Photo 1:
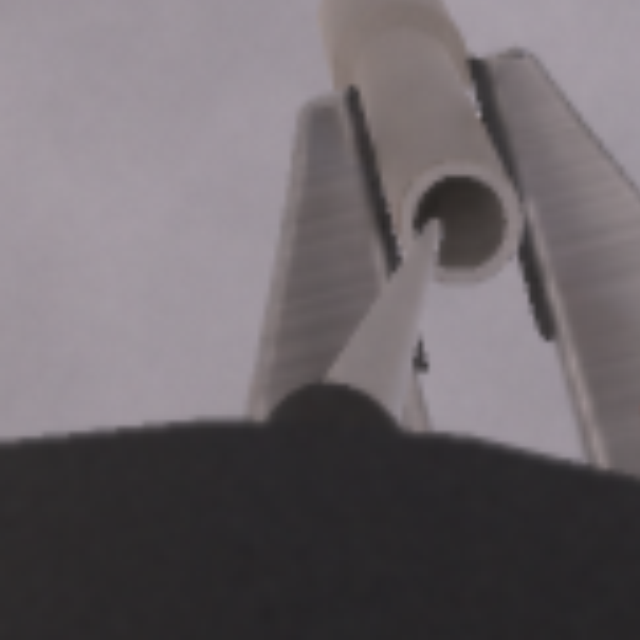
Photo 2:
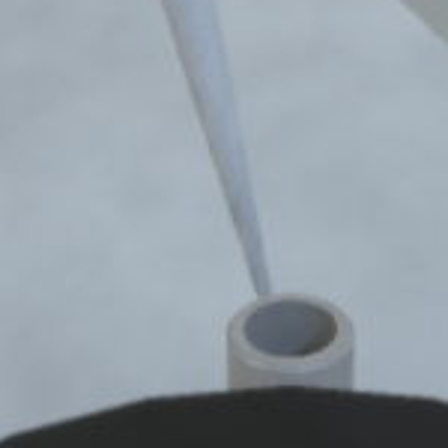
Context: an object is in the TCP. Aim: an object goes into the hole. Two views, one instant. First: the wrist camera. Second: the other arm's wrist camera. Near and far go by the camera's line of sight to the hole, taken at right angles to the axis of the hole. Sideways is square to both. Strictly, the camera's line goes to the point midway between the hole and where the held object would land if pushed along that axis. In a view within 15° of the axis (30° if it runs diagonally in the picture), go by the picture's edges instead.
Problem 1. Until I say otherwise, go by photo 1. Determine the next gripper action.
Swing the object's back end 13° to the right and 5° further from the camera, pivoting on its tip. Shift the object 2.2 mm to the right and 1.3 mm further from the camera. Then slide it straight in.
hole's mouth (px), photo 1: [459, 222]
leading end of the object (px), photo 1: [434, 226]
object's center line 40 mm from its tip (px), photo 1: [356, 411]
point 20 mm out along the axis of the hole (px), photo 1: [492, 306]
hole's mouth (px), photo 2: [290, 327]
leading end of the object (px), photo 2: [264, 293]
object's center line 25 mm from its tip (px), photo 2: [194, 24]
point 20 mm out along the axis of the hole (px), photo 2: [290, 112]
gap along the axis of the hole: 2.6 mm
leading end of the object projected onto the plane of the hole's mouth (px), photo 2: [264, 320]
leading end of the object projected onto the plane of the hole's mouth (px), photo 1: [431, 216]
